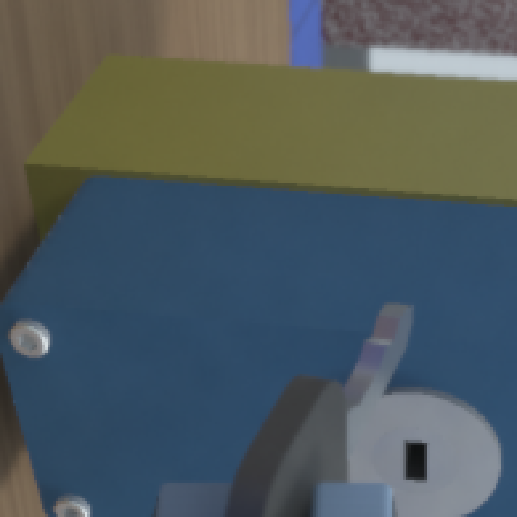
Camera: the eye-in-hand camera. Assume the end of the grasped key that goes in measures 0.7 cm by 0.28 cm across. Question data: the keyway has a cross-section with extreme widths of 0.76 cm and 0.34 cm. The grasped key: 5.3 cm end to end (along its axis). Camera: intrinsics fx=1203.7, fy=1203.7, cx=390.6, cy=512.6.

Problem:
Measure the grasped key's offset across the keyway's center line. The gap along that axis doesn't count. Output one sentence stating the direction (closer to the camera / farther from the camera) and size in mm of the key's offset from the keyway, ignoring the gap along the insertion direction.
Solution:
The key is 28.5 mm closer to the camera.
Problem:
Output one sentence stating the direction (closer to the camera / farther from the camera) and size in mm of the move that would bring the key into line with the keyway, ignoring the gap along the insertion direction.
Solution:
Move it 28.5 mm farther from the camera.
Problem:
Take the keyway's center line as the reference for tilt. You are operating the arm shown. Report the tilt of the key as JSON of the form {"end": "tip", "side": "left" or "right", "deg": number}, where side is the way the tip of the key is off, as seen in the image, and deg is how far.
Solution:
{"end": "tip", "side": "right", "deg": 9}
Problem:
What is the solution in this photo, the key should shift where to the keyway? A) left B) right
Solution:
B
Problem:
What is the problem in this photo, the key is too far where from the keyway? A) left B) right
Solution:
A
